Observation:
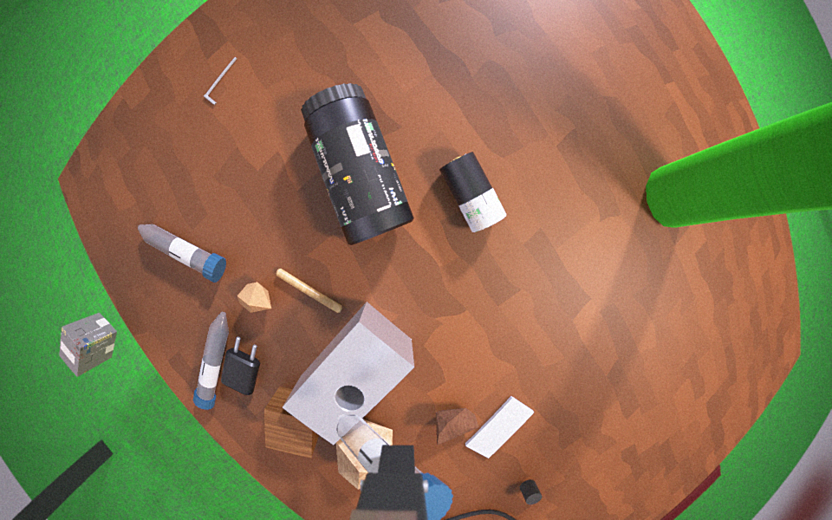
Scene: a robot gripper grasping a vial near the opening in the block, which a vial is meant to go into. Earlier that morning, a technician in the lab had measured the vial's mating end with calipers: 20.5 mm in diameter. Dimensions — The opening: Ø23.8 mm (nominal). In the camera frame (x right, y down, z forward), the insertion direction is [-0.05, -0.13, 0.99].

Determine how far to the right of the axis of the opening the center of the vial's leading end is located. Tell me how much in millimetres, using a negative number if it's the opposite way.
-2
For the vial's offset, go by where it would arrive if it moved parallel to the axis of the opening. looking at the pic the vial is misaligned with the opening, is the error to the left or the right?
to the left
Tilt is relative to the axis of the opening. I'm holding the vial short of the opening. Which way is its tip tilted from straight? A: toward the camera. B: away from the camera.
B
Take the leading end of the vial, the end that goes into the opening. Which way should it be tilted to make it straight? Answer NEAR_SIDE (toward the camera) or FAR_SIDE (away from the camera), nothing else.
NEAR_SIDE
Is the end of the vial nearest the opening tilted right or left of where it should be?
left
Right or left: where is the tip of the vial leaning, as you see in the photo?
left
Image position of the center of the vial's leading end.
[341, 418]
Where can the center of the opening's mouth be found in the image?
[349, 398]
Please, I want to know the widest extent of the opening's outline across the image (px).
30 px
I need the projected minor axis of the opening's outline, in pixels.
24 px
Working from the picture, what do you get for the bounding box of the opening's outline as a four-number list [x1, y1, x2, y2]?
[334, 385, 364, 410]
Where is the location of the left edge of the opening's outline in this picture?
[335, 394]
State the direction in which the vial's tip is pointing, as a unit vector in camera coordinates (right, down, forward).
[-0.52, 0.03, 0.85]
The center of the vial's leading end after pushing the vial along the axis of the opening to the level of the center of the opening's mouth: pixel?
[347, 397]
